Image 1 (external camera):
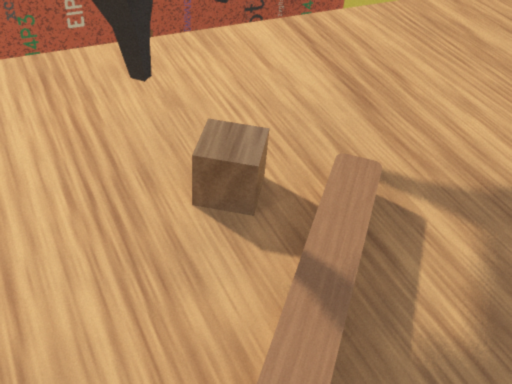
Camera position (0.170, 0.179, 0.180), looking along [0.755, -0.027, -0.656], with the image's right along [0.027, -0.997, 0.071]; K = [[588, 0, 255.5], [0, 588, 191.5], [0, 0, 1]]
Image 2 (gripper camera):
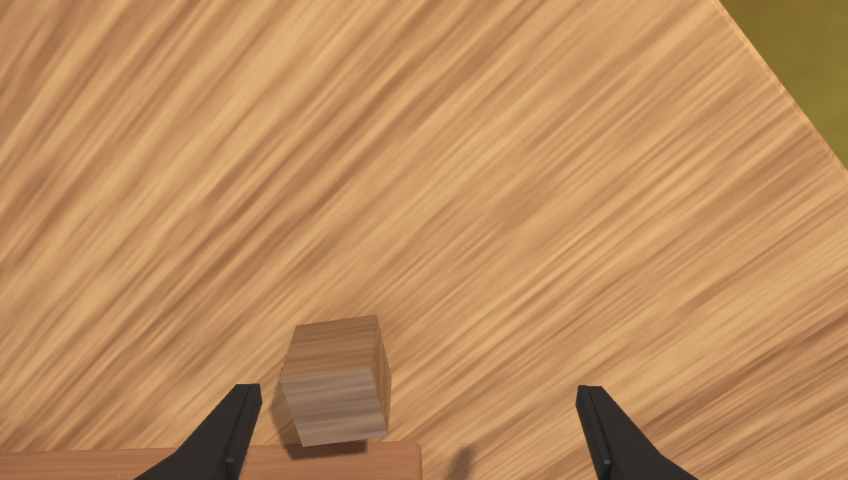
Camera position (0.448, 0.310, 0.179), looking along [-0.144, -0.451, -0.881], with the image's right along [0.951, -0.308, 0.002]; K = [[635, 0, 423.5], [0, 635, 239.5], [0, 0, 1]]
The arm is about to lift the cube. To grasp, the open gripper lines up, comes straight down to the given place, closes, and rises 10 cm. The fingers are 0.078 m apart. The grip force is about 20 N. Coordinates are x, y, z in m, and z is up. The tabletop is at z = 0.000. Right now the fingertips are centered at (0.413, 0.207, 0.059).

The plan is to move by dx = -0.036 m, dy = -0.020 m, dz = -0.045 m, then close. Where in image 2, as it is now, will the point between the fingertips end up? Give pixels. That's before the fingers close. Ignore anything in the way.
(336, 369)

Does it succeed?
Yes.

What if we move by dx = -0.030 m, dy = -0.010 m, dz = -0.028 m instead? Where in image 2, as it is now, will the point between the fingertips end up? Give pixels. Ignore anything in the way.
(334, 375)

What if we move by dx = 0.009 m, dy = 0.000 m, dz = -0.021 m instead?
(452, 332)
